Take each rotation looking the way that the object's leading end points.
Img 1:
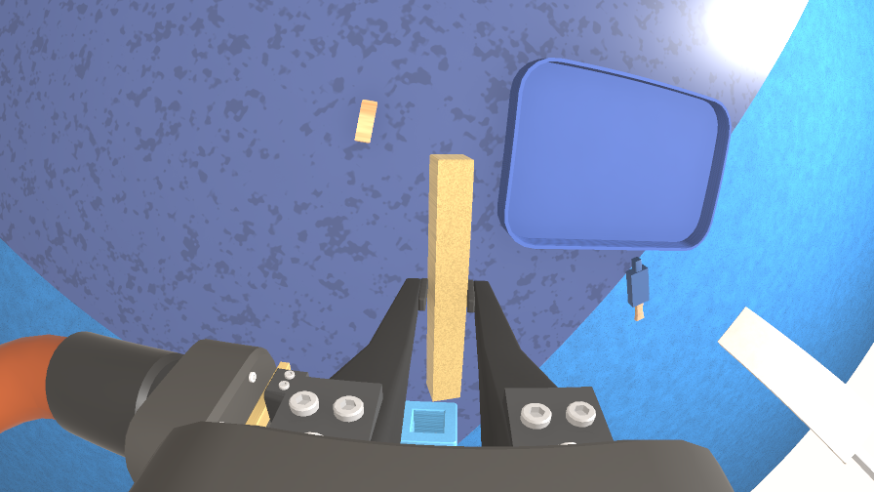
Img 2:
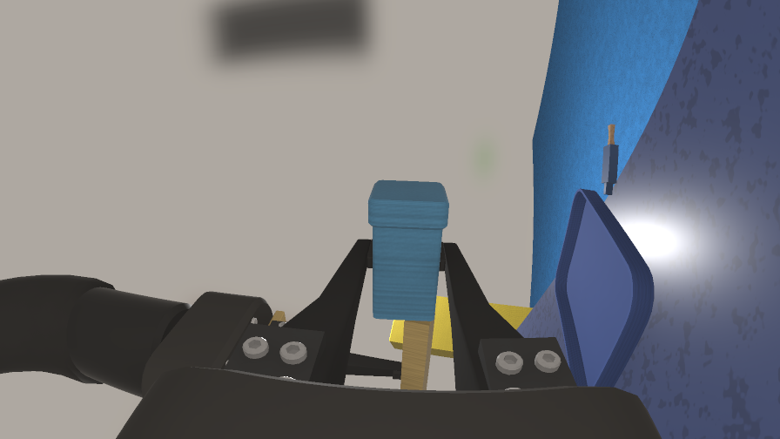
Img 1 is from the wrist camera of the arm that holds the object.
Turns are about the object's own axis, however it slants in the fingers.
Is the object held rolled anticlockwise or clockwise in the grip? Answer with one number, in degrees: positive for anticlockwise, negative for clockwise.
16

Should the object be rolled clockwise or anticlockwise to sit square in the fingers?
Clockwise
